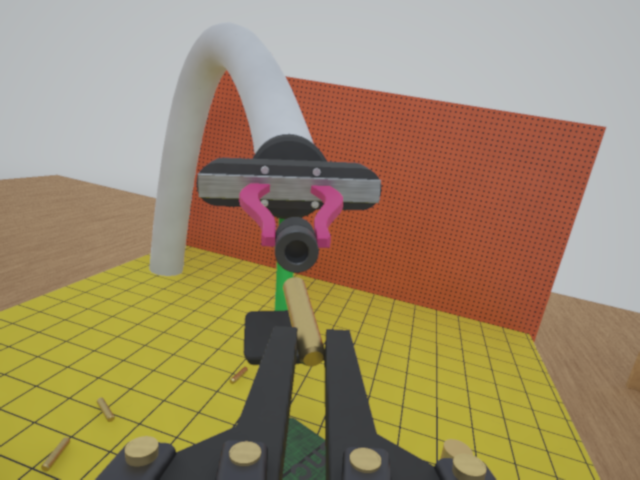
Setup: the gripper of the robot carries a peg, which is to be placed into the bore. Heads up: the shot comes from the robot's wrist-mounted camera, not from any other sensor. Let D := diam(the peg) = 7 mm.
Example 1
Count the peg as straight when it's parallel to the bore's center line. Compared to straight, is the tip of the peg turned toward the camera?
Yes
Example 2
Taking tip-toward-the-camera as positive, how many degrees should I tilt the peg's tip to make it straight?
-15 degrees
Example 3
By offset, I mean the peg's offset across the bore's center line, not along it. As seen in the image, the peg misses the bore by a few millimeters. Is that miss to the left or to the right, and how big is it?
To the left, 2.0 mm
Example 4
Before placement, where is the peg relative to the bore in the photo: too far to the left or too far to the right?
It's too far to the left.
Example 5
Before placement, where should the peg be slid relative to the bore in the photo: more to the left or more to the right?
It should be slid more to the right.
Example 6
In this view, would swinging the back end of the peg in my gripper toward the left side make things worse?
No
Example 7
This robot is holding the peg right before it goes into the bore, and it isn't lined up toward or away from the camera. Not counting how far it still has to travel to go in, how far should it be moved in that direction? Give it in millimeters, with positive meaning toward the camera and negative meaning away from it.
+3.0 mm
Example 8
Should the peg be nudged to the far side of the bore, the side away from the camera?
No
